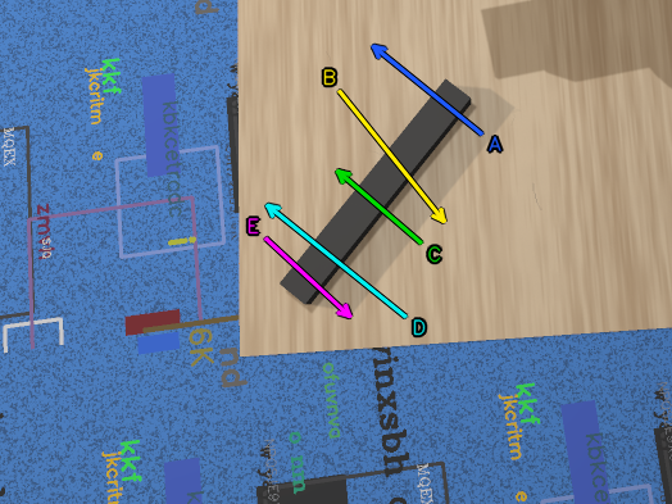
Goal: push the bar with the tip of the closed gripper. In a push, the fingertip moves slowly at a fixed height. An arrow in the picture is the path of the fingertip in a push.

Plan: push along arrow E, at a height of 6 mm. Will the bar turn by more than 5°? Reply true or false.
true
